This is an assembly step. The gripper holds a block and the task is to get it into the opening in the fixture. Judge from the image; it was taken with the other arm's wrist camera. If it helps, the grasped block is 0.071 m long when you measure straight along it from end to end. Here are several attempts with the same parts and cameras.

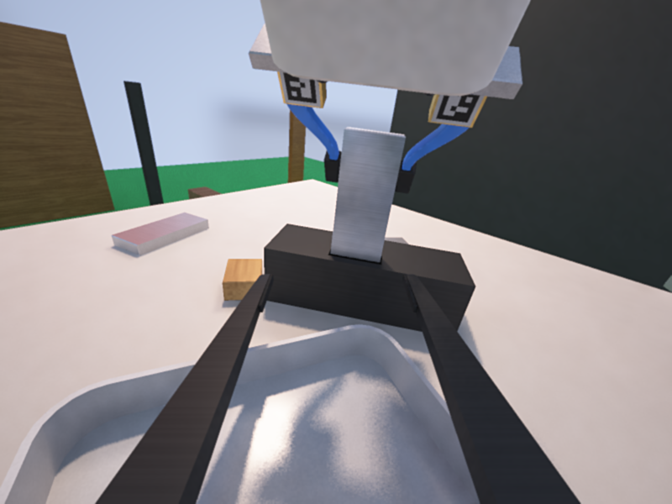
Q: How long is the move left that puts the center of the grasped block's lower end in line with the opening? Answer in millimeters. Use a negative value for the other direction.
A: 0.0
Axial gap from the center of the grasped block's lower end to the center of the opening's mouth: 0.2 mm

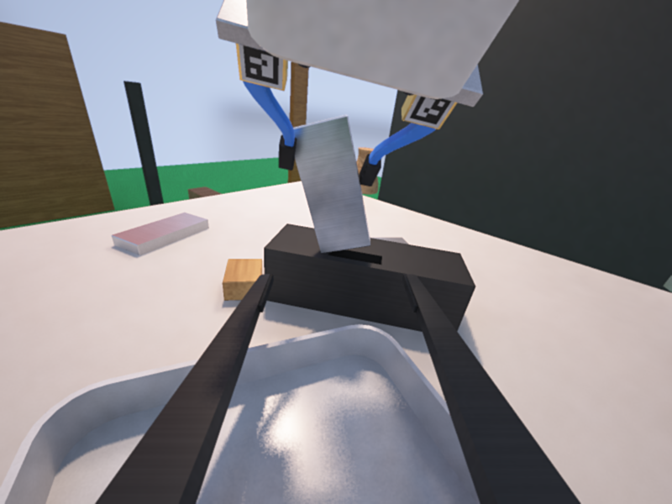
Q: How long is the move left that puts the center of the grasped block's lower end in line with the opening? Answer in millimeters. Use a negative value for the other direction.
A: -6.5
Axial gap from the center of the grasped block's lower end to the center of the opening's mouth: 4.9 mm

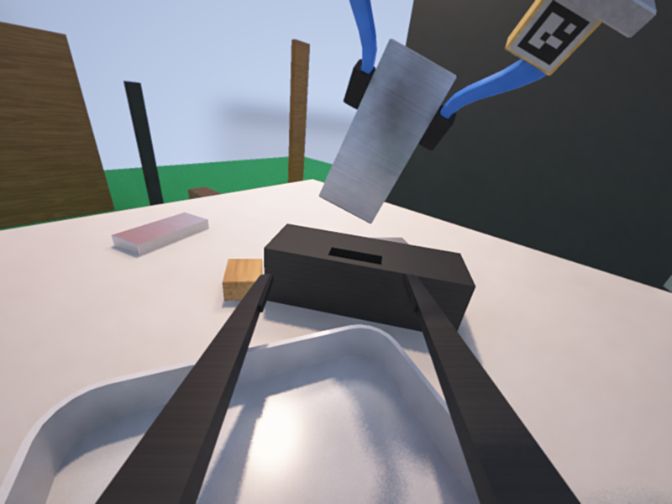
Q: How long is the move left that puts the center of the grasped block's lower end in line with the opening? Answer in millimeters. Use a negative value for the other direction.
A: -9.3
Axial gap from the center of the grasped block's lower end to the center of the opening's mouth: 33.9 mm

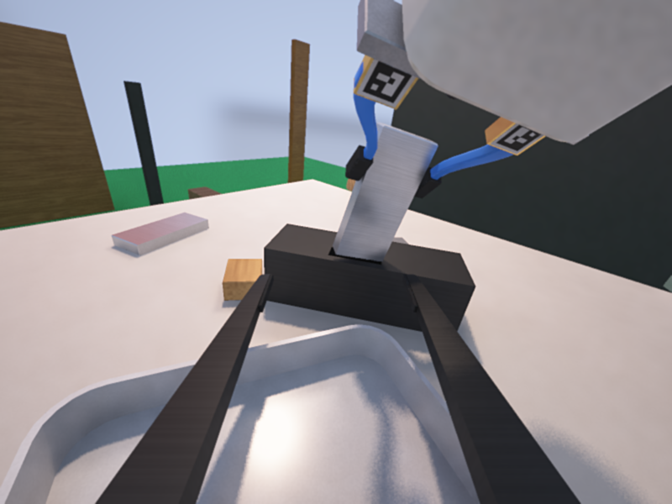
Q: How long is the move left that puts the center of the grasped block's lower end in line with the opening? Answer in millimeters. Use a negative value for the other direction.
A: 0.9
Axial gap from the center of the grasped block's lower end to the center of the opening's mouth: 3.2 mm

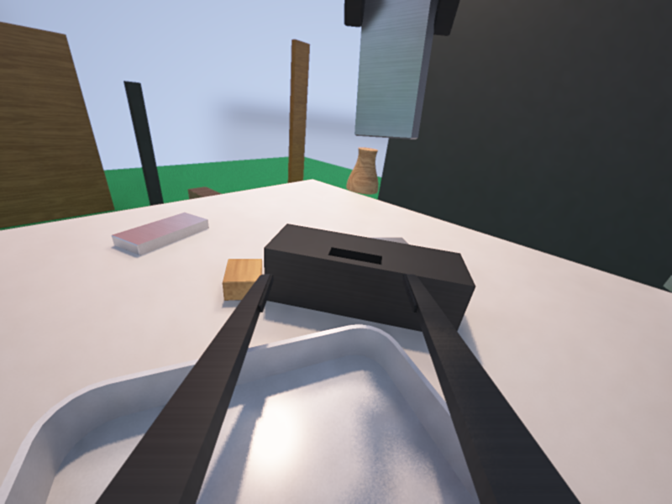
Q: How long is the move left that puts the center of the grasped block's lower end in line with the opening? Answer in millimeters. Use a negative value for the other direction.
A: 5.4
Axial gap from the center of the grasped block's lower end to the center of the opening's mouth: 68.8 mm

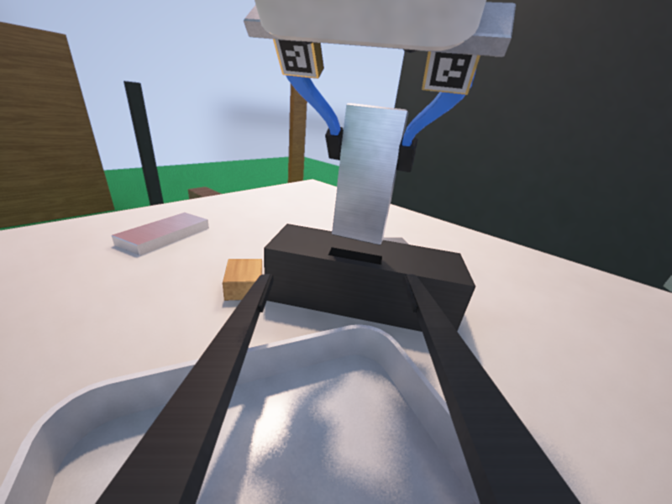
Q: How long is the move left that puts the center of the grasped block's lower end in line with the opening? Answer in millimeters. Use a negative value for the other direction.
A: -0.7
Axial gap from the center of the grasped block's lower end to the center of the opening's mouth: 11.0 mm

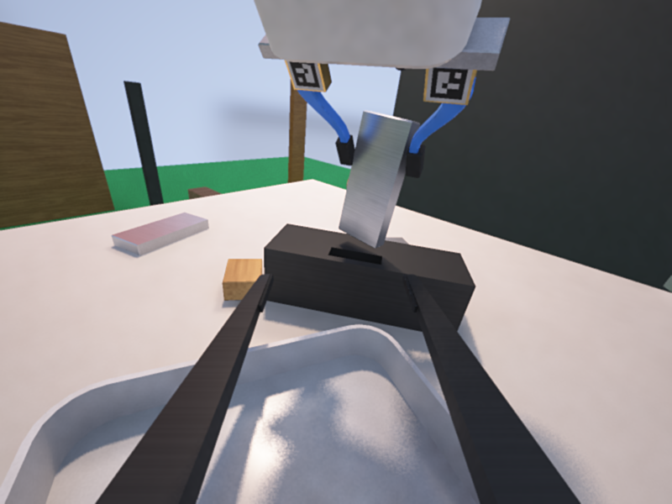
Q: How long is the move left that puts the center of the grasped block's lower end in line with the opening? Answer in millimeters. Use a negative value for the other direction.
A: 1.0
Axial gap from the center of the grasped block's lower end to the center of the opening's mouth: 7.8 mm

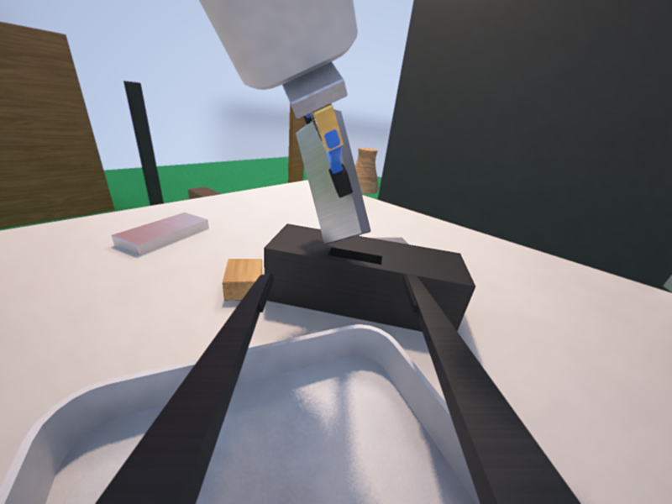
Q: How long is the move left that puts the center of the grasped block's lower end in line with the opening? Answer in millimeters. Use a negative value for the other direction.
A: -6.7
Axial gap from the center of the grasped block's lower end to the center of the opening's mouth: 11.1 mm
